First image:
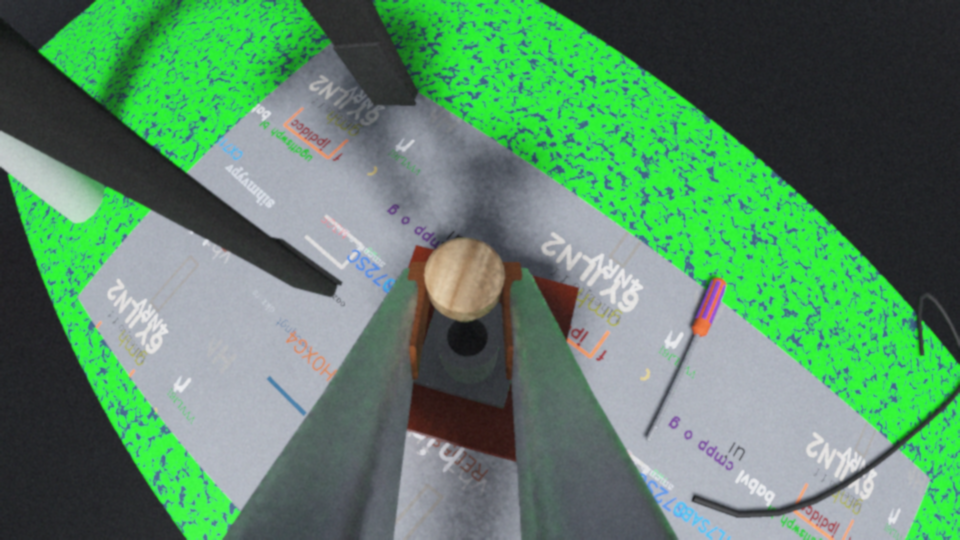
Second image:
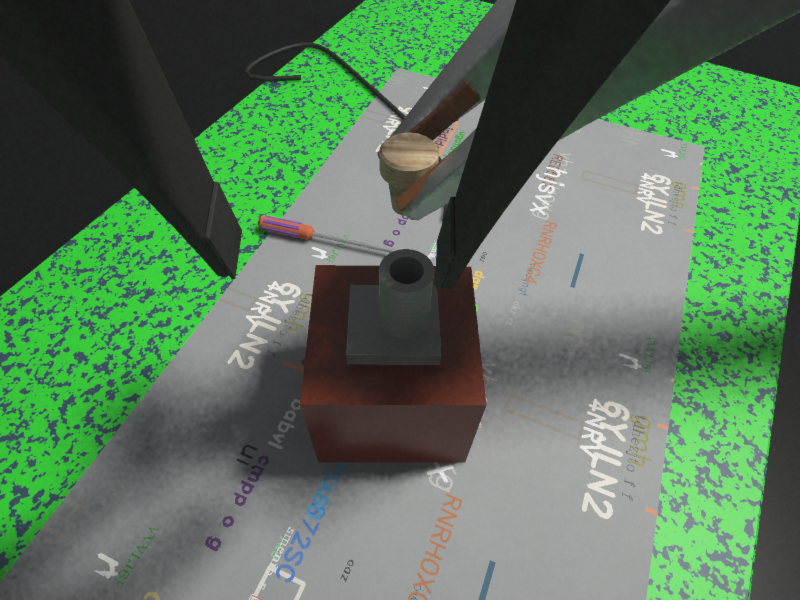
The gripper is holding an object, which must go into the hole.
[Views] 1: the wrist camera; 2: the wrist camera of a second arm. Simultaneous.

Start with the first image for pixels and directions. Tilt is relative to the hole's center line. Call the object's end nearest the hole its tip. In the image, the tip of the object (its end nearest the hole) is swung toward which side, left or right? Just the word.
left
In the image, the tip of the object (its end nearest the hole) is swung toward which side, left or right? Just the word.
left
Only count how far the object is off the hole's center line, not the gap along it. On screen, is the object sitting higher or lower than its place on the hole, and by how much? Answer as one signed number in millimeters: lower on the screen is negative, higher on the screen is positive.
+1 mm
